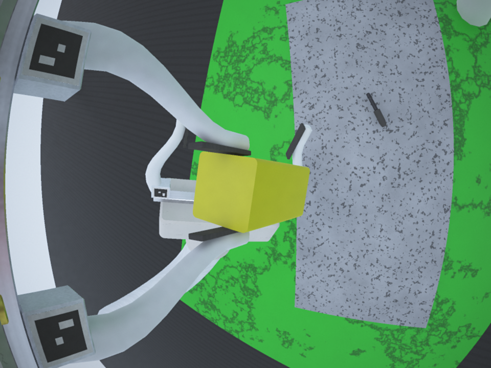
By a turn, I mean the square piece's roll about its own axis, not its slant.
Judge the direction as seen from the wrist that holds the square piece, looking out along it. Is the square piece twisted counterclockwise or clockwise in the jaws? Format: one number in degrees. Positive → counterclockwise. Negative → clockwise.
-10
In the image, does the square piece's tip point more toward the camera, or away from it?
away
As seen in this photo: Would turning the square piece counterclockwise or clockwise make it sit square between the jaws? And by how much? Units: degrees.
10° counterclockwise
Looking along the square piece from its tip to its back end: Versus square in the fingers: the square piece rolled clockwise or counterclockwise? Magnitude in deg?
10° counterclockwise
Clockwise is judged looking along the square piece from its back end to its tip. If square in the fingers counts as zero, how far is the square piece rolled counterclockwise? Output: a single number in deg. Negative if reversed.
-10
